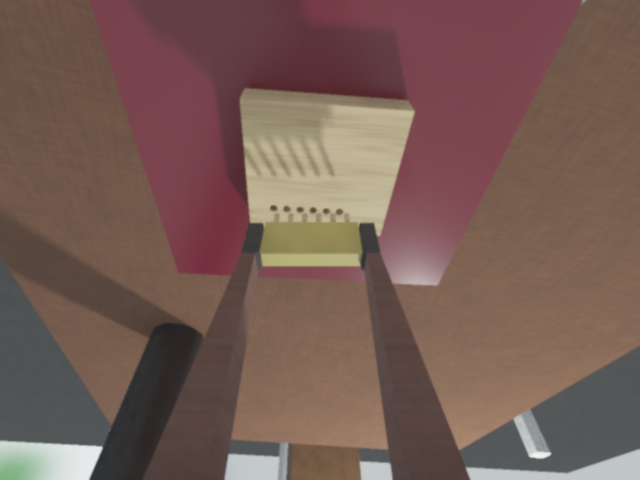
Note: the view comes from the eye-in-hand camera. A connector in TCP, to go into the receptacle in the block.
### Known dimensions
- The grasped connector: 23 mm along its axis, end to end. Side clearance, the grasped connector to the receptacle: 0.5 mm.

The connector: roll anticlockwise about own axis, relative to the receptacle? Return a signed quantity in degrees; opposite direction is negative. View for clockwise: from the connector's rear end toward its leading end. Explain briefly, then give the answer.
Across its leading end, its midline runs from x=275, y=215 to x=348, y=215
Matched to the receptacle, that would run from x=275, y=212 to x=348, y=217
So it's rolled about 4° anticlockwise
Final answer: +4
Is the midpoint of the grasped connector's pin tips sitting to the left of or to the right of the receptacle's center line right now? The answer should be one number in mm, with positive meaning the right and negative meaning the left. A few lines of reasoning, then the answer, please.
Leading end at x=311, y=215, receptacle at x=306, y=210
Gap along the axis ≈ 6.4 mm
Pushed straight in, it lands at x=311, y=204
Its miss has a component of 5.4 px to the right
Scale that way ≈ 2.61 px/mm
Offset = 5.4 / 2.61 = 2.1 mm
Final answer: +2.1
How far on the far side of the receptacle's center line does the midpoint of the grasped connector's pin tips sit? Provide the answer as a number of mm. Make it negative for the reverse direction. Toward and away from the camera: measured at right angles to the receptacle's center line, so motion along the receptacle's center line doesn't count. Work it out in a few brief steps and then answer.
Leading end at x=311, y=215, receptacle at x=306, y=210
Gap along the axis ≈ 6.4 mm
Pushed straight in, it lands at x=311, y=204
Its miss has a component of 5.7 px nearer to the camera
Scale that way ≈ 2.11 px/mm
Offset = 5.7 / 2.11 = 2.7 mm
Final answer: -2.7
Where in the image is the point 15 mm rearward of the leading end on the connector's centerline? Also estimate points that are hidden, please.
x=311, y=243
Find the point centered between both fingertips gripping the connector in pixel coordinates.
x=311, y=231
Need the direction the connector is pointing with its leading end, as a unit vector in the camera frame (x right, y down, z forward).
[0.00, -0.67, 0.74]
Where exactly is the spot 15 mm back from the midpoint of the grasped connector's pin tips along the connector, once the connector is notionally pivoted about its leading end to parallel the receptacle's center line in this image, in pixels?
x=311, y=242
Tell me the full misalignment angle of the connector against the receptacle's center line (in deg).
0 deg
